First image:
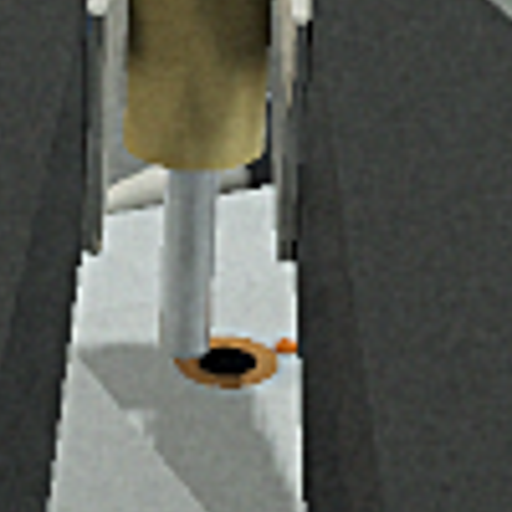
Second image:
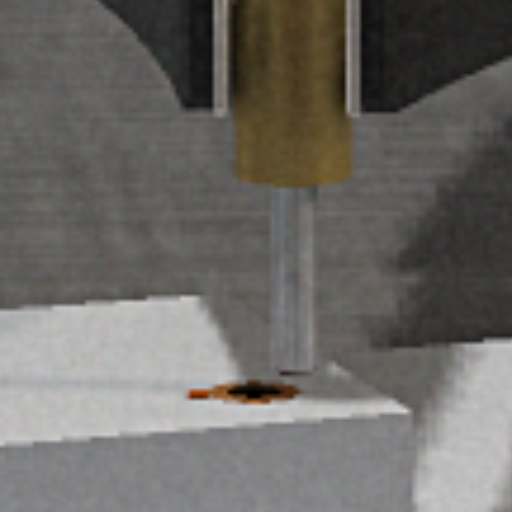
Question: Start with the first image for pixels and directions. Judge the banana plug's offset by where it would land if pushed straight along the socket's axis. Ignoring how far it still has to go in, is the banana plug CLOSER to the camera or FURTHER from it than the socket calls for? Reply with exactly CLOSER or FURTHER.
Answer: CLOSER
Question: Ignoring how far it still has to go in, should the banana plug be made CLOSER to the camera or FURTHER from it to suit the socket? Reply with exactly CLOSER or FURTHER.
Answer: FURTHER
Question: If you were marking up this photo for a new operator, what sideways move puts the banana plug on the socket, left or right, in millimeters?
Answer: Right, 3 mm
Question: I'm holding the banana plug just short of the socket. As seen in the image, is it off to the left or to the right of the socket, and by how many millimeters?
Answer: To the left, 3 mm
